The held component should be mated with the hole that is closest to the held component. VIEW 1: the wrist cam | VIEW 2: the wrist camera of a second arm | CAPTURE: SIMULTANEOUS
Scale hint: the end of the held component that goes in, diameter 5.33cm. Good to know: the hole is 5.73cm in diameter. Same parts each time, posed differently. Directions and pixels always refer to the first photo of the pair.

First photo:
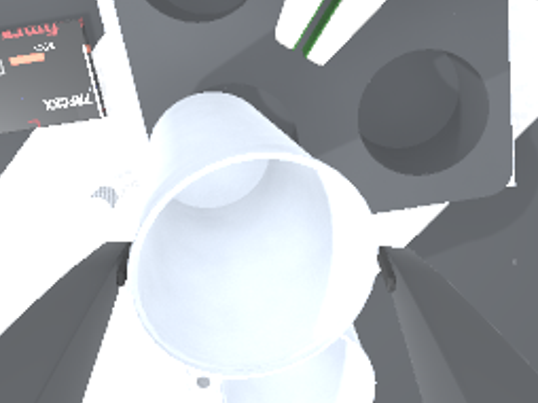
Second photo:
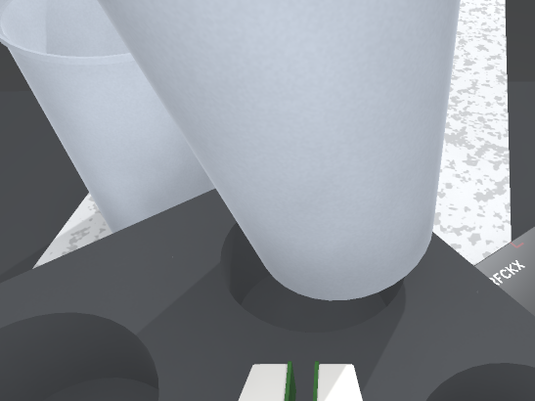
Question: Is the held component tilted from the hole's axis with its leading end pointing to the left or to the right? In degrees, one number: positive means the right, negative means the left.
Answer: -12.5
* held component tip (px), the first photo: [211, 152]

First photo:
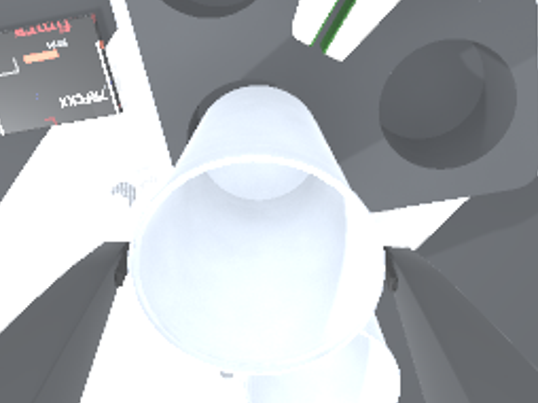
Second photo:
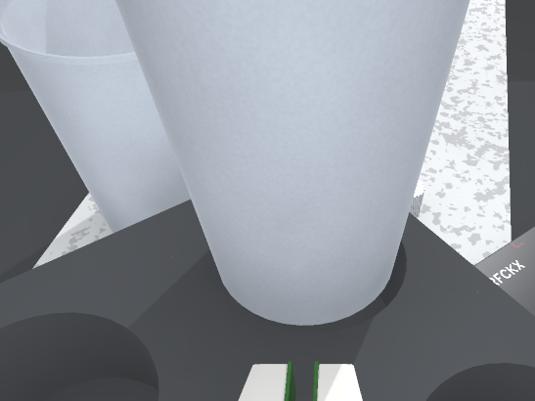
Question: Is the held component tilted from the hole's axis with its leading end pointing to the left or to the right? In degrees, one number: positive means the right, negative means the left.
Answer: -1.3
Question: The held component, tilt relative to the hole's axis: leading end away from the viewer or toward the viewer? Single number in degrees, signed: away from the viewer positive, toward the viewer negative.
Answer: 0.2
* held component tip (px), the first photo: [258, 145]

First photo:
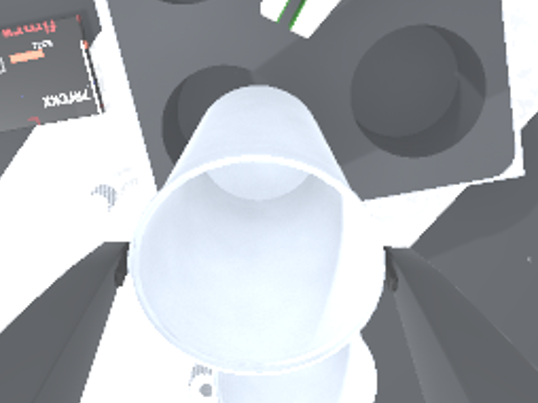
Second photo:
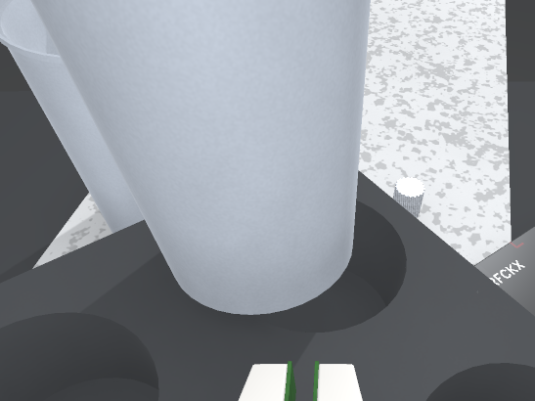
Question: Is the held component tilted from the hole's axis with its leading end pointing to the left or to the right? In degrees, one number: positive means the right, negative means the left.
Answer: -2.1
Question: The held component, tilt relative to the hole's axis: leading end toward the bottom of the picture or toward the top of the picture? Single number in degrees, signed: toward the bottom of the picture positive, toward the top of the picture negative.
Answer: -6.2
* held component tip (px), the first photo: [258, 145]

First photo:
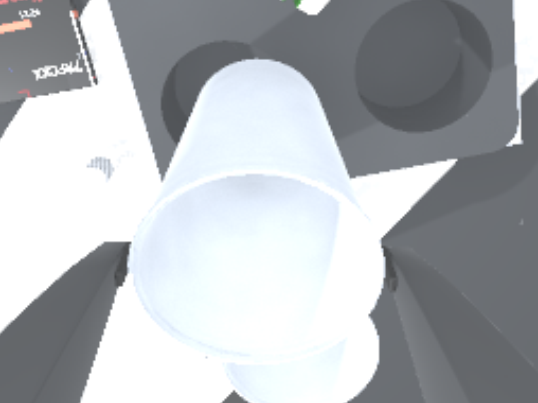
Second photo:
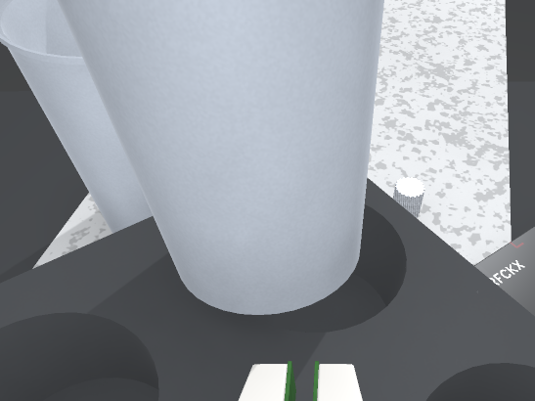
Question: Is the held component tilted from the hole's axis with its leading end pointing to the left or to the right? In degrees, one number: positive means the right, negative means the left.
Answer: -1.0
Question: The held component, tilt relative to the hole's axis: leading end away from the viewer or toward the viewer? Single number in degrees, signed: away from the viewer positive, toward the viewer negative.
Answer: -8.6
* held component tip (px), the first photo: [258, 118]

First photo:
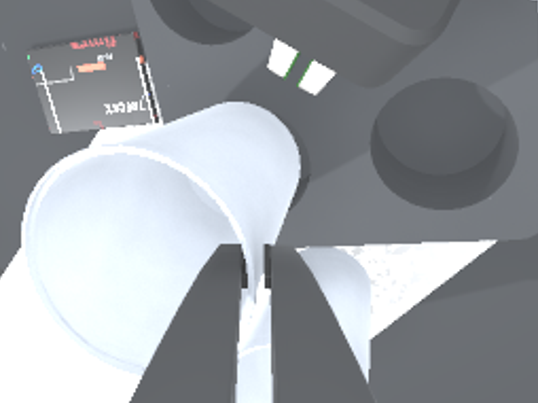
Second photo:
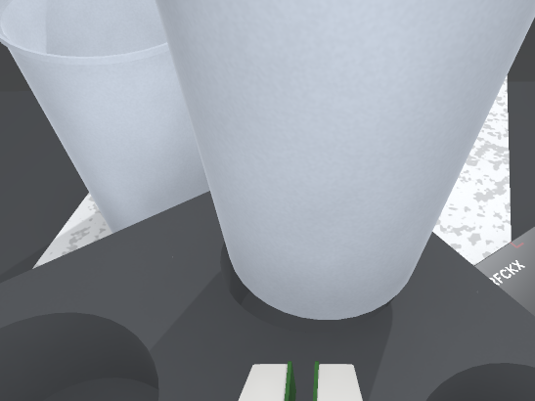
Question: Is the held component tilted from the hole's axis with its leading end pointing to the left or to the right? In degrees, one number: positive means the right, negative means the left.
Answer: -0.2
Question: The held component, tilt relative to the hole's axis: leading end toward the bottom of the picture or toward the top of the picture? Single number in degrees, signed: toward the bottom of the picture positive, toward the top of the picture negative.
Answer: 4.5
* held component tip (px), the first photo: [239, 162]

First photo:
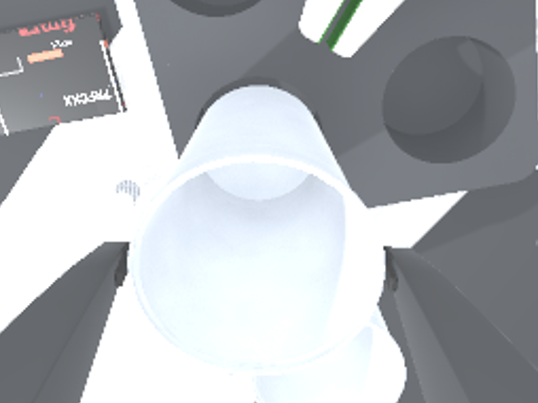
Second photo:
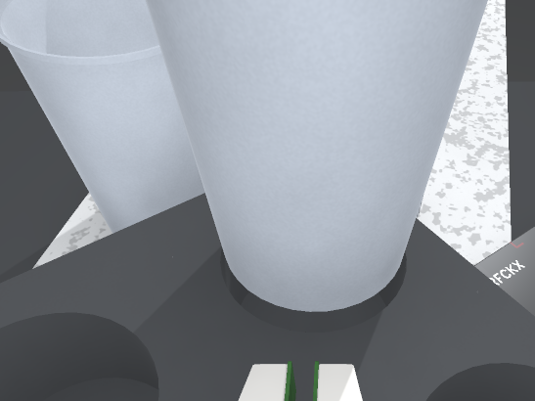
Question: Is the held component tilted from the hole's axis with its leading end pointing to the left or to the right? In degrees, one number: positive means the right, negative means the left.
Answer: 0.0
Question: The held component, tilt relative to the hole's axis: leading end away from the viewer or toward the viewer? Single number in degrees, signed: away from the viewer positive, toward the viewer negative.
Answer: 0.0
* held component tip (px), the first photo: [258, 145]
